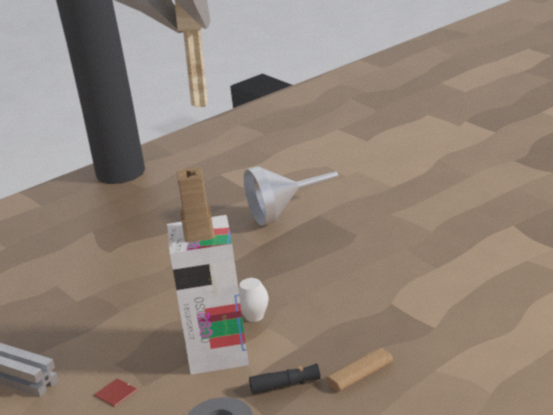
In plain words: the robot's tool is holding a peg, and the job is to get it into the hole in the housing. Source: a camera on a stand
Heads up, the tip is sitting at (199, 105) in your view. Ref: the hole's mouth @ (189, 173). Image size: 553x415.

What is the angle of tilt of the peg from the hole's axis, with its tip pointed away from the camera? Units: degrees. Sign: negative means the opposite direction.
-2
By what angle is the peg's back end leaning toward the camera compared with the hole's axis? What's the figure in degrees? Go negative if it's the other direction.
-2
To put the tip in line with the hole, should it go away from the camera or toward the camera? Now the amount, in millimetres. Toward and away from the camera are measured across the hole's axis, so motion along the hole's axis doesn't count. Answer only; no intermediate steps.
1.8 mm toward
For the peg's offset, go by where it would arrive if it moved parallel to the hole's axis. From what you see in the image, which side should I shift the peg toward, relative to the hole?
The left
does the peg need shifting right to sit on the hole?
no
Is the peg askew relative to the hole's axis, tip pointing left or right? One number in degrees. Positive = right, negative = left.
-2
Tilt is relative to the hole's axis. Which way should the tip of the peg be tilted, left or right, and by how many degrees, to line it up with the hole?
Right, 2 degrees
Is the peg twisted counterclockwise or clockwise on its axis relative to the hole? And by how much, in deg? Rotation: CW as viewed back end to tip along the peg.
Can't tell exactly from this view: somewhere between 28° clockwise and 1° counterclockwise. I'd look again from closer, or from another side.
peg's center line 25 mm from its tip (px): (195, 69)
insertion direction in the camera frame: [0.10, 0.87, 0.48]
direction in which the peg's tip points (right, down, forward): [0.06, 0.90, 0.44]
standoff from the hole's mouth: 47.3 mm
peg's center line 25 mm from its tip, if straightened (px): (194, 69)
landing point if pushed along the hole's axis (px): (209, 169)
